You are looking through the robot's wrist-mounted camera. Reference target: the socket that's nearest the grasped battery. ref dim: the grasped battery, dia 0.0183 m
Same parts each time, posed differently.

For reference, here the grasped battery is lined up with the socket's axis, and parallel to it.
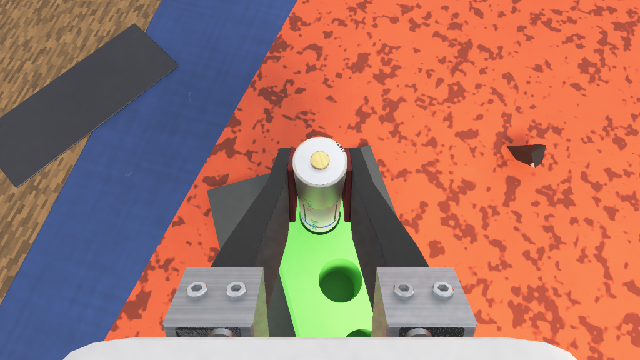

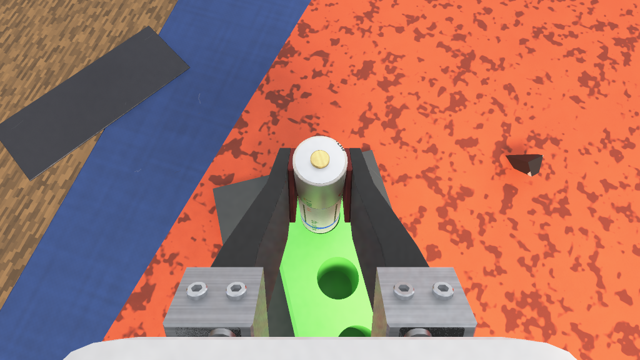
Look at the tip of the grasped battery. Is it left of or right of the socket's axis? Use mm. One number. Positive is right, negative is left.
-0.2
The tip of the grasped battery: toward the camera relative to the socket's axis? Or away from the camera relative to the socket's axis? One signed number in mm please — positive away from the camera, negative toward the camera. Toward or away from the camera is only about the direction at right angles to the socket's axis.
-2.8
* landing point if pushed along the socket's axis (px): (319, 219)
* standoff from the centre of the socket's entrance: 9.4 mm

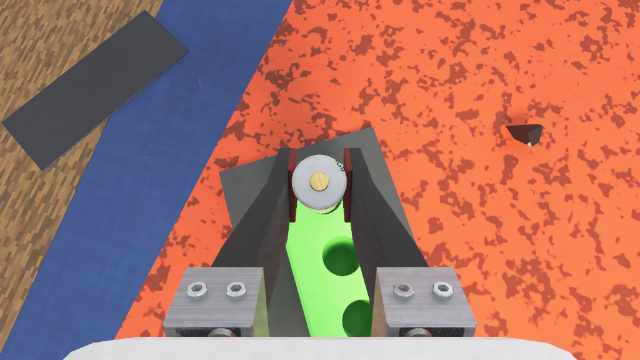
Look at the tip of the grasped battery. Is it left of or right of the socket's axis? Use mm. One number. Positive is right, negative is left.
-0.7
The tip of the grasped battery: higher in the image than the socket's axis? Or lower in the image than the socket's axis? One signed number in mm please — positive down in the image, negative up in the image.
2.9
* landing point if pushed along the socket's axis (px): (321, 200)
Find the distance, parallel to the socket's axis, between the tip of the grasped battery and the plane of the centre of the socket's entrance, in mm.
Unclear from nearly end-on: roughly 10 to 32 mm. A side view would help.
